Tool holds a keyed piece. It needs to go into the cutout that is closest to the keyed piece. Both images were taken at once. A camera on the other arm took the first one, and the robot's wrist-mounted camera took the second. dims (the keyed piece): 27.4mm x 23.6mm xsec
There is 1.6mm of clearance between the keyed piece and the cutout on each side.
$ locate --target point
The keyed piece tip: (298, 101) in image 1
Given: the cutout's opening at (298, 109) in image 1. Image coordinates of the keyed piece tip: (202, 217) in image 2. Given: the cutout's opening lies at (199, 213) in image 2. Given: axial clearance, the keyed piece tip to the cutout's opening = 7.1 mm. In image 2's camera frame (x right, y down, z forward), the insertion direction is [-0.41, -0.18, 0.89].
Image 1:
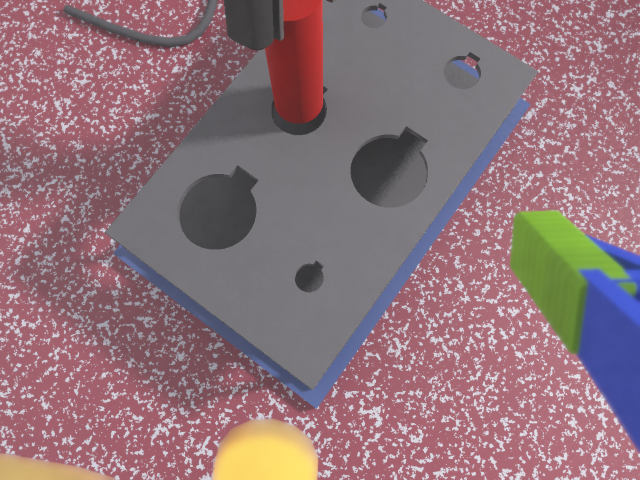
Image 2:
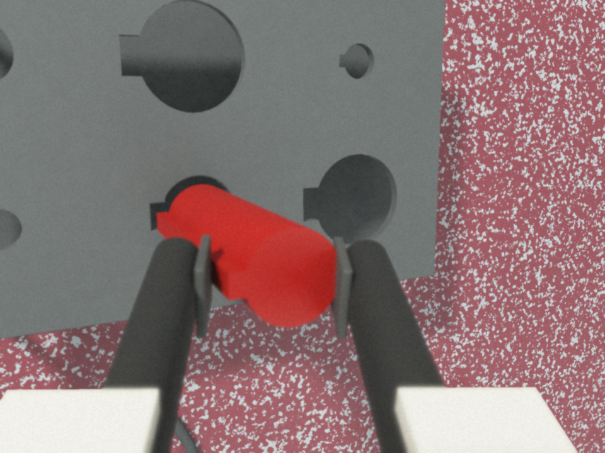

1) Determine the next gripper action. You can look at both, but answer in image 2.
It's lined up and straight, so push it straight in.
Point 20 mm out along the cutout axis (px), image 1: (296, 90)
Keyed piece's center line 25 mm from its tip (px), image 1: (296, 74)
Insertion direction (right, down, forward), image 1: [0.00, 0.25, 0.97]
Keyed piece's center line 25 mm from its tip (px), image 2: (222, 231)
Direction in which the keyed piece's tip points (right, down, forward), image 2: [-0.41, -0.18, 0.90]
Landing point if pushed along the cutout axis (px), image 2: (197, 214)
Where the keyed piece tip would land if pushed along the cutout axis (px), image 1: (299, 107)
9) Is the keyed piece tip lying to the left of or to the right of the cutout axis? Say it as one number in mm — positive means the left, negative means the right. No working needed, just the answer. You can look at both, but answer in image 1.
-0.4
